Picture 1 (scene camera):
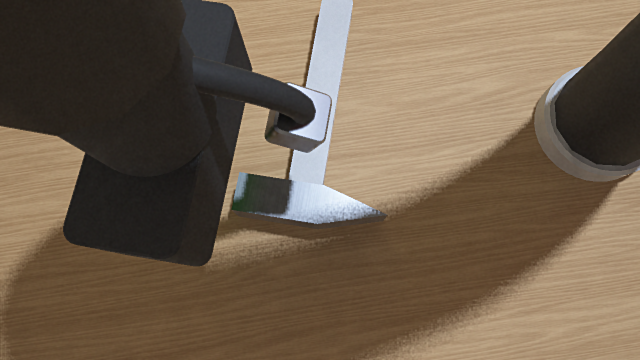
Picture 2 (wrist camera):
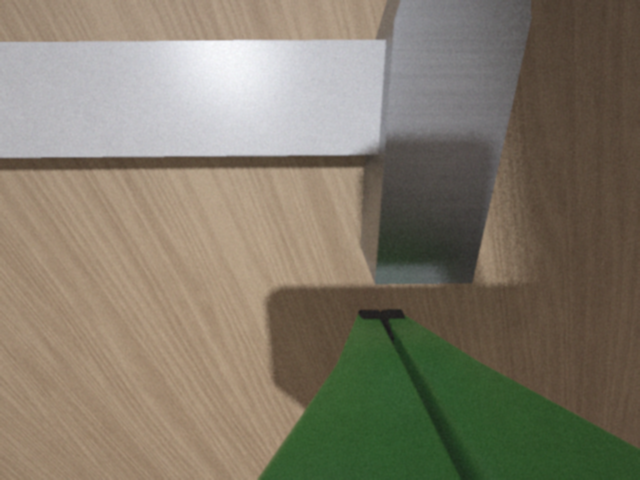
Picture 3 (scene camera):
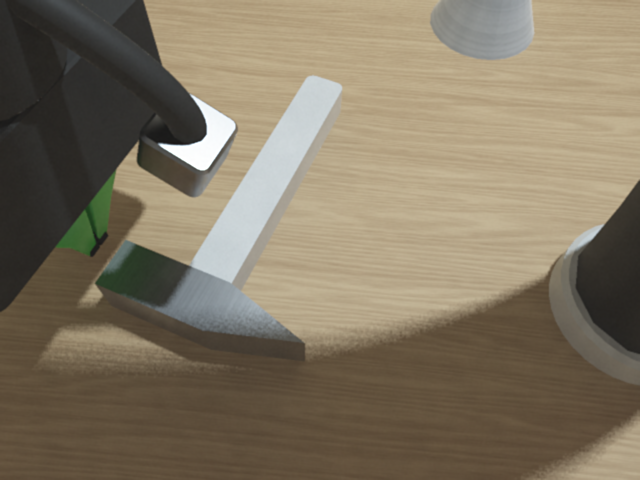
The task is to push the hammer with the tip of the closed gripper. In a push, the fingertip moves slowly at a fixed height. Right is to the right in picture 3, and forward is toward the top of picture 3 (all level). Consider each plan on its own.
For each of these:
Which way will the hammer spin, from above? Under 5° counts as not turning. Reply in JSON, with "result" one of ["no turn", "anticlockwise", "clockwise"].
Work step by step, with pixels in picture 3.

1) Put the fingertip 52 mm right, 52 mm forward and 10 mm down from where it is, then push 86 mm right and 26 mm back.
Center of mass: [198, 291]
Path: [203, 179] to [345, 215]
Looking along the push, its line passes 73 mm left of the center of mass.
Pushing on the left turns it clockwise.
Answer: {"result": "clockwise"}

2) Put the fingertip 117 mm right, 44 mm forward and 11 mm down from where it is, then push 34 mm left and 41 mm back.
Center of mass: [198, 291]
Path: [309, 191] to [249, 249]
The line of the push goes through the center of mass.
The fingertip meets that side 74° from head-on, so it slides along it, and the force ends up right of the center of mass.
That turns it counterclockwise.
Answer: {"result": "anticlockwise"}

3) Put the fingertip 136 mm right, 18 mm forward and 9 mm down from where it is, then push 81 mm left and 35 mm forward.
Center of mass: [198, 291]
Path: [342, 226] to [208, 175]
Looking along the push, its line passes 71 mm right of the center of mass.
Pushing on the right turns it counterclockwise.
Answer: {"result": "anticlockwise"}

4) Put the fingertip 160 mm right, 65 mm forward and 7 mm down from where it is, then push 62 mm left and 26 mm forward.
Center of mass: [198, 291]
Path: [378, 161] to [280, 127]
Looking along the push, its line passes 123 mm right of the center of mass.
Pushing on the right turns it counterclockwise.
Answer: {"result": "anticlockwise"}

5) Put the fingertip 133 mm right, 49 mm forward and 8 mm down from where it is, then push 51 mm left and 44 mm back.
Center of mass: [198, 291]
Path: [336, 183] to [248, 245]
Looking along the push, its line passes 8 mm right of the center of mass.
Pushing on the right turns it counterclockwise.
Answer: {"result": "anticlockwise"}

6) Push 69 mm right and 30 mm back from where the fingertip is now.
Center of mass: [198, 291]
Path: [94, 243] to [215, 294]
Looking along the push, its line passes 1 mm left of the center of mass.
That leaves almost no lever to turn it.
Answer: {"result": "no turn"}
